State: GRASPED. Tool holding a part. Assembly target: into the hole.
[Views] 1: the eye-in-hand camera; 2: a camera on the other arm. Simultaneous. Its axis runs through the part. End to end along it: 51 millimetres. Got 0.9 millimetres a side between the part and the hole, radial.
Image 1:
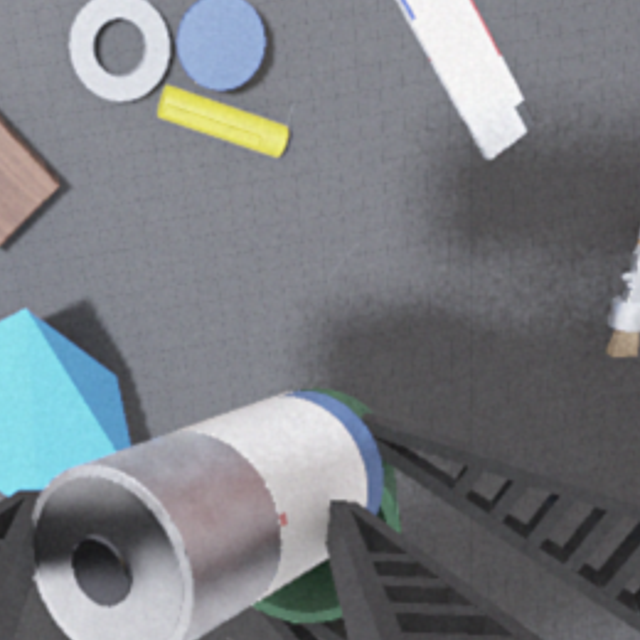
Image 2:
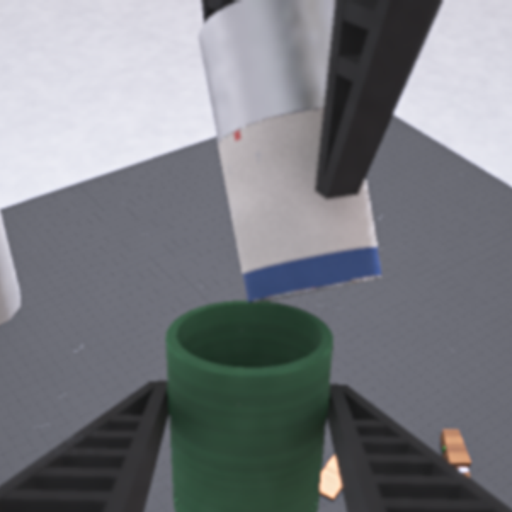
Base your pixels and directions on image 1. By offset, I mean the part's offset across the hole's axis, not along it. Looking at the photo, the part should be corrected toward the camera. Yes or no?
No
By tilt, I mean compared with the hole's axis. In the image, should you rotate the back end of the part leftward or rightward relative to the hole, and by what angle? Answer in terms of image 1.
Rightward, 27°
